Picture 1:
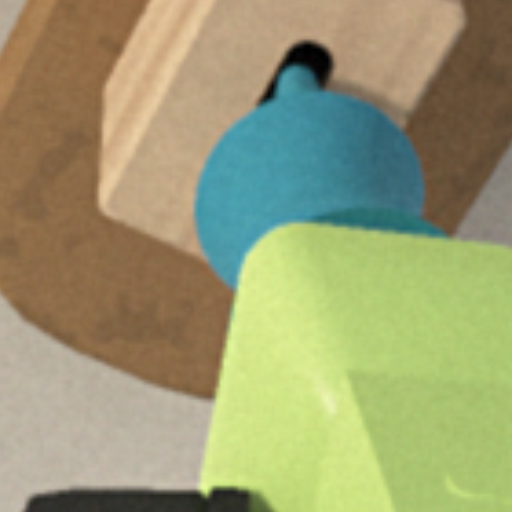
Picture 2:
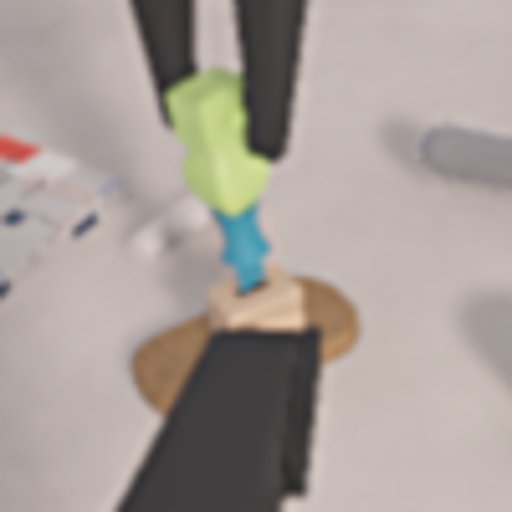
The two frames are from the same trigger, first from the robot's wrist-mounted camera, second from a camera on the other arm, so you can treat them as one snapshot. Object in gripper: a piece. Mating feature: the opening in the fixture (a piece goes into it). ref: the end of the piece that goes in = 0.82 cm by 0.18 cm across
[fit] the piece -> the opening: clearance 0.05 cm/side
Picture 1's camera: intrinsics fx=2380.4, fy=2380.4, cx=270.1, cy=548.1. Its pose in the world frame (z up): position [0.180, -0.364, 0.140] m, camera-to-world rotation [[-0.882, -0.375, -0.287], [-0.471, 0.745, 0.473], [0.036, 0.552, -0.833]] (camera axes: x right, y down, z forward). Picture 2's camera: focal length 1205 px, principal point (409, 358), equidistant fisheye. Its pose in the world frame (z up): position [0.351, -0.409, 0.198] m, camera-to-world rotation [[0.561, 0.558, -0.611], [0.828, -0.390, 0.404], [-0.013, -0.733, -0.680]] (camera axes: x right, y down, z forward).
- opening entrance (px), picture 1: (279, 116)
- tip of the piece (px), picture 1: (284, 137)
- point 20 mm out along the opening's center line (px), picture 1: (296, 290)
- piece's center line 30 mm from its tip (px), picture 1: (387, 412)
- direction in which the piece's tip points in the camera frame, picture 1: [-0.14, -0.53, 0.84]
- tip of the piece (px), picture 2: (253, 282)
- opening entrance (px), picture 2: (253, 288)
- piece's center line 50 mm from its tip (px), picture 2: (208, 93)
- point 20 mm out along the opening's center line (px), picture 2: (244, 219)
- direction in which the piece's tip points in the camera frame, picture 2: [0.11, 0.75, 0.65]
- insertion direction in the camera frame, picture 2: [0.01, 0.73, 0.68]
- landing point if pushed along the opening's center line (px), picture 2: (253, 287)
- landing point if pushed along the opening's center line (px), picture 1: (283, 126)

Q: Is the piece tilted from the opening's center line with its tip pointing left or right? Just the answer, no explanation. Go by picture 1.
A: left

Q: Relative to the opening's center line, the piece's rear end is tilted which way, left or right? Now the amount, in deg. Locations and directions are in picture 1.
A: right, 6.1 degrees

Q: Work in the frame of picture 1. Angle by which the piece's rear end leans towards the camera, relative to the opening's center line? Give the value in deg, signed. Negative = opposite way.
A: +0.5

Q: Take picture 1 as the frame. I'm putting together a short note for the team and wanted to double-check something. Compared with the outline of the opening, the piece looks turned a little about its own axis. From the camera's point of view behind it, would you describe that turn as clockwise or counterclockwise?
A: Counterclockwise

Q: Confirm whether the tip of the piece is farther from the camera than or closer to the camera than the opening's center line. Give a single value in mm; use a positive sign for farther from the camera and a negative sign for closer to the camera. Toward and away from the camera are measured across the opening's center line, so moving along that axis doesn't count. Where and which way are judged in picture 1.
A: +0.6

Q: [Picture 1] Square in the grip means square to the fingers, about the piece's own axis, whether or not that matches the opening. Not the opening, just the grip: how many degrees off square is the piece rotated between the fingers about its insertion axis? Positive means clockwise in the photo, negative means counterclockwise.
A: 9.3°

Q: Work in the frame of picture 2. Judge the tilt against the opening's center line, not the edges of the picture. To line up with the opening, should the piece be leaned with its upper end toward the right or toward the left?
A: Its upper end should be leaned toward the right.
